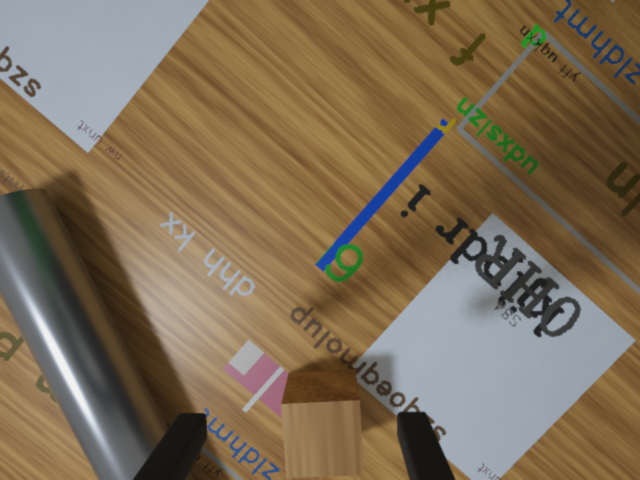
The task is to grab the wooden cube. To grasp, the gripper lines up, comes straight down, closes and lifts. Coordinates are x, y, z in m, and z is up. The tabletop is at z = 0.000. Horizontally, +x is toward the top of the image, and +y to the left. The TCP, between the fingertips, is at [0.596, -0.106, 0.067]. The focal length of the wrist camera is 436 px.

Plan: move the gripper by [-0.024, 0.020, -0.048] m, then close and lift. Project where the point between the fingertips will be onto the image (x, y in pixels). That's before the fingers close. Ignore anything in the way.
[261, 420]

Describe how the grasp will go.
A finger hits the wooden cube on the way in.

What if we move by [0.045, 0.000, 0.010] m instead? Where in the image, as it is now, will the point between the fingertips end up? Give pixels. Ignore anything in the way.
[298, 286]

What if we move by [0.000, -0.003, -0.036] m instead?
[315, 377]
